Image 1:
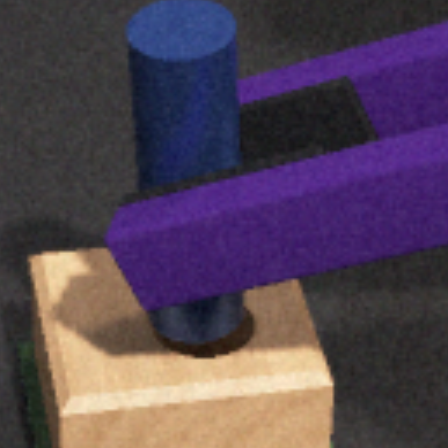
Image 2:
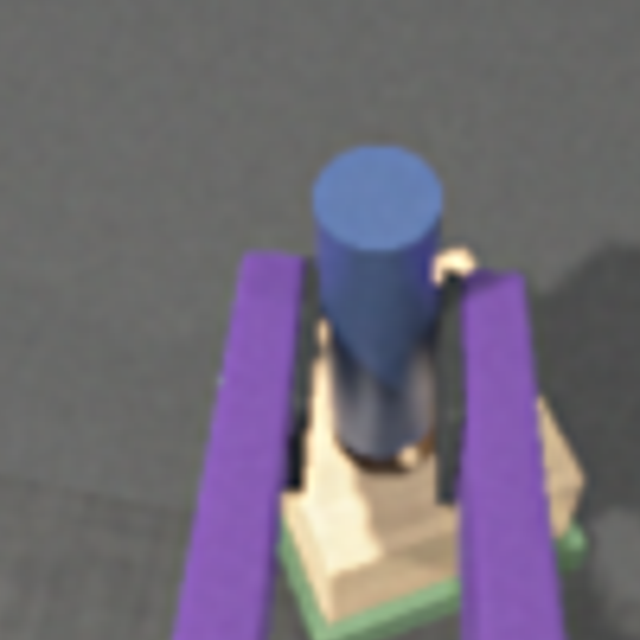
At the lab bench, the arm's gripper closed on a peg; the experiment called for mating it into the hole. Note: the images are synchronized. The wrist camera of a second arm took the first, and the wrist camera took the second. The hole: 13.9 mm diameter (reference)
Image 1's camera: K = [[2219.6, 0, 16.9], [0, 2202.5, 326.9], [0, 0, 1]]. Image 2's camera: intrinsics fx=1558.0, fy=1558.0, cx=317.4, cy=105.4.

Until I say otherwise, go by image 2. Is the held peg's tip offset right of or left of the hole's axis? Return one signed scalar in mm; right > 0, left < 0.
-1
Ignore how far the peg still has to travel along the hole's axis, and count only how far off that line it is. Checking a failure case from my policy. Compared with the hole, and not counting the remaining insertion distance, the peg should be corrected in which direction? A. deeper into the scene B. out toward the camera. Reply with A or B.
B
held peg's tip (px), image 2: [380, 408]
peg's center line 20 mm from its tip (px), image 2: [379, 325]
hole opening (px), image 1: [203, 324]
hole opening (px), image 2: [385, 425]
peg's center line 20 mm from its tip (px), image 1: [190, 193]
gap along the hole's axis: 3 mm
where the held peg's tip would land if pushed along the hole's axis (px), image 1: [196, 327]
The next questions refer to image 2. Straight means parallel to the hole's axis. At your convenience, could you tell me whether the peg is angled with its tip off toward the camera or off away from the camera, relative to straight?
Toward
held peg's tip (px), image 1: [196, 309]
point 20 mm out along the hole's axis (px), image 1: [204, 206]
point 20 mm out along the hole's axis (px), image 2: [393, 351]
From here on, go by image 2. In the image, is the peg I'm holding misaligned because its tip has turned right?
Yes
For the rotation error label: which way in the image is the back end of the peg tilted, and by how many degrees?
Left, 3.1°
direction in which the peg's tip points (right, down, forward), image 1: [0.09, 0.74, 0.67]
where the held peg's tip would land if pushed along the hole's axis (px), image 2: [379, 419]
